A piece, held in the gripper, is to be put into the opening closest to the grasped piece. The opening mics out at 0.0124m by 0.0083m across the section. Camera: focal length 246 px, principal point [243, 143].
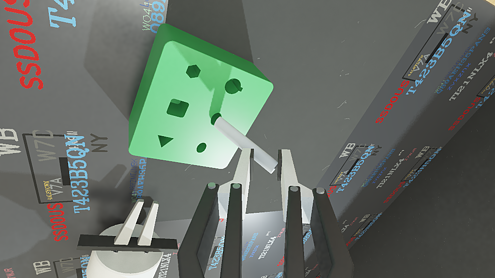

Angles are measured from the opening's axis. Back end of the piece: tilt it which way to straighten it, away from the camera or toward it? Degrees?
Toward the camera, 26°
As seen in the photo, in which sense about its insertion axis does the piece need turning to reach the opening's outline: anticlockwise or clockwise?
clockwise
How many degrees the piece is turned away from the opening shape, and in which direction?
9° counterclockwise
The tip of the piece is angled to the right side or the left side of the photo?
It is angled to the left side.
